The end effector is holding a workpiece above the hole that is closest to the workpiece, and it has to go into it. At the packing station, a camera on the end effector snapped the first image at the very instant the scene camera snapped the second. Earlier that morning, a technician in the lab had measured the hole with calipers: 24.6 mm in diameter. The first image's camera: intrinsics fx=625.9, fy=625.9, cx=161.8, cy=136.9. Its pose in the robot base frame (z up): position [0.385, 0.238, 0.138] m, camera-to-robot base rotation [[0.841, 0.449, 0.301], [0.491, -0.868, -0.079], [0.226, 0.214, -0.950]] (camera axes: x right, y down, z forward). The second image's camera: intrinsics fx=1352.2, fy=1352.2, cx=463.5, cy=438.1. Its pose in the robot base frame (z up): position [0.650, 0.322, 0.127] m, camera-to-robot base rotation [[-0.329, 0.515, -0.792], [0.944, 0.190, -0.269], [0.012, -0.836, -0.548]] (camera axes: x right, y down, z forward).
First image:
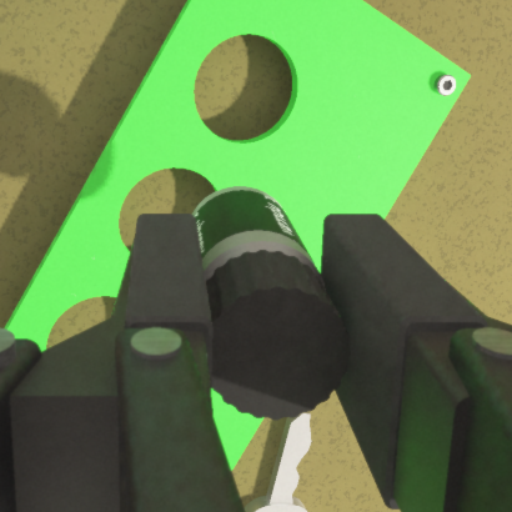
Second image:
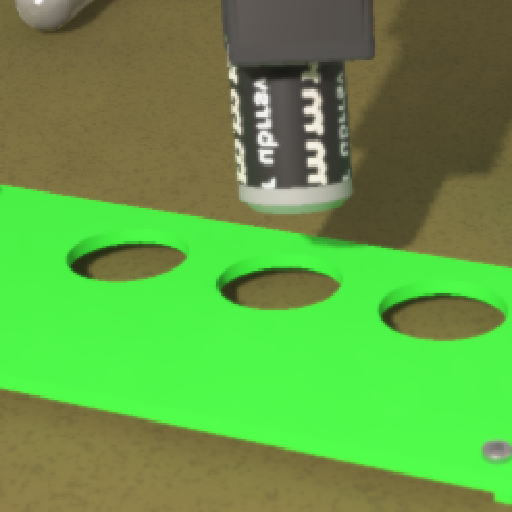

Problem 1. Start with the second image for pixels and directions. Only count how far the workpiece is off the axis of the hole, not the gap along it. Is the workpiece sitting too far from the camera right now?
No
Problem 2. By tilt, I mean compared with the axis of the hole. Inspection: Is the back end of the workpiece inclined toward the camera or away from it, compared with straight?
The back end is inclined 13° away from the camera.
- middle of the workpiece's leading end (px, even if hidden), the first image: (237, 231)
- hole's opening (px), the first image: (172, 219)
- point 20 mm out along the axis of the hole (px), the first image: (196, 254)
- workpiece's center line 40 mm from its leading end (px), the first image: (271, 338)
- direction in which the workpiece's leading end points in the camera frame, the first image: [0.00, -0.22, 0.98]
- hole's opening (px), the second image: (280, 280)
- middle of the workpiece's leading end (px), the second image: (297, 205)
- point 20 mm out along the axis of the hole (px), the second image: (273, 184)
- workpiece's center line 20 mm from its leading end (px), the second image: (289, 93)
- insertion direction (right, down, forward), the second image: [-0.01, 0.84, 0.55]
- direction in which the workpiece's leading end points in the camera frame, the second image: [0.03, 0.94, 0.35]
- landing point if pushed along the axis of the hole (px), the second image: (302, 299)
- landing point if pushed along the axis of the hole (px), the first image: (208, 201)
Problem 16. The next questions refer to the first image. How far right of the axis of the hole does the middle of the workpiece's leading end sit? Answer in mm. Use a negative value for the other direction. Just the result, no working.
+9
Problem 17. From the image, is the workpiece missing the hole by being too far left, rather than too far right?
No
